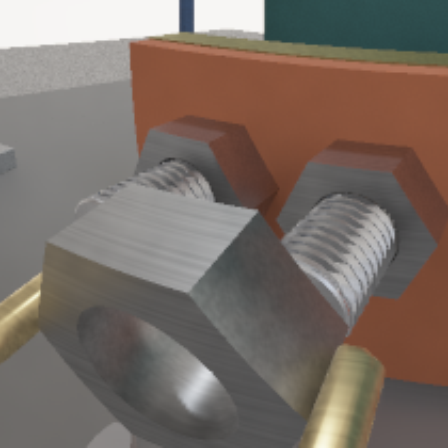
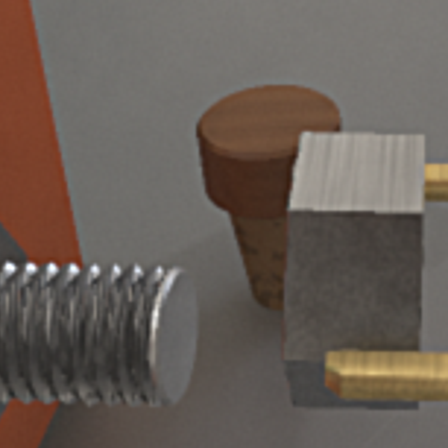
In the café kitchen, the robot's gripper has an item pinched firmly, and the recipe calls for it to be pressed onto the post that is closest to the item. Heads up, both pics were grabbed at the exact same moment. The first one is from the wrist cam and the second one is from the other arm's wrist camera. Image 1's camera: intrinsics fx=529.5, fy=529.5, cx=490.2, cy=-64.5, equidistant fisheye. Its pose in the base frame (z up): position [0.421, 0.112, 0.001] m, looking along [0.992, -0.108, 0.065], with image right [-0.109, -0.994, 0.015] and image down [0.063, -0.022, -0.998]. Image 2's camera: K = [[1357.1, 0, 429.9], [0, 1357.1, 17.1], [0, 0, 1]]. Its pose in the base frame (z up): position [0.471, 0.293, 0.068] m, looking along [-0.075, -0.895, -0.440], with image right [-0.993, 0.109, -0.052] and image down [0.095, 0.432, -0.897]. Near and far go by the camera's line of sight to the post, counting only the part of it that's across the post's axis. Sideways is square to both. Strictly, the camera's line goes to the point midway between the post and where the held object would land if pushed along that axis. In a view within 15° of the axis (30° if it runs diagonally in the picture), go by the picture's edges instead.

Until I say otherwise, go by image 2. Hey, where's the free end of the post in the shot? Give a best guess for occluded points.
(179, 336)
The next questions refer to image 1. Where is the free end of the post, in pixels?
(294, 308)
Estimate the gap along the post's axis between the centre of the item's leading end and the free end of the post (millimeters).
18.6 mm
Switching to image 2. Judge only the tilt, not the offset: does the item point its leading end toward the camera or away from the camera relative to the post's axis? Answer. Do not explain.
toward
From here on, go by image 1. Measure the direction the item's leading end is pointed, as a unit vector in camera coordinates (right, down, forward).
[0.01, -0.01, 1.00]
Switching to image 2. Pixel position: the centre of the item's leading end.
(296, 268)
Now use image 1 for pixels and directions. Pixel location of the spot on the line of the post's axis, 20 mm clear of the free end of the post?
(238, 378)
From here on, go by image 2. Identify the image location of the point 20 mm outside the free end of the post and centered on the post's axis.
(317, 339)
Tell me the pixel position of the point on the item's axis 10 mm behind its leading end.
(370, 270)
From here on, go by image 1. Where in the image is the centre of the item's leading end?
(215, 298)
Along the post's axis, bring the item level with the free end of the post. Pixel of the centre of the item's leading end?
(276, 241)
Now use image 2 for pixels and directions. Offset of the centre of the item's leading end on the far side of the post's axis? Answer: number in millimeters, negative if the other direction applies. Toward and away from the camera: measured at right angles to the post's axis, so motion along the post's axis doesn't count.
-9.5
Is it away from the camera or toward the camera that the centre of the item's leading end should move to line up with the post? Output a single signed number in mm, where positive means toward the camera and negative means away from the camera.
-9.5
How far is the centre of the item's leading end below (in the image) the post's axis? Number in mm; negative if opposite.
-9.5
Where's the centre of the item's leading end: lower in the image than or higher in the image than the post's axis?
higher
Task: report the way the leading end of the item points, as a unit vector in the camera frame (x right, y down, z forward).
[-1.00, -0.02, 0.00]
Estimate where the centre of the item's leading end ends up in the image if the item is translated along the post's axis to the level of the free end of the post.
(163, 266)
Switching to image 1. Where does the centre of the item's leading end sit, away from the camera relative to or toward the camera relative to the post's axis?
toward
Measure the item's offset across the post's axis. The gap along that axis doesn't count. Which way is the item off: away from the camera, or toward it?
toward
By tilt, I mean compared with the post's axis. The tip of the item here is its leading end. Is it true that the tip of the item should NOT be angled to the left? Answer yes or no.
yes
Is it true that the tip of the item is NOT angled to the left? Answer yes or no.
no
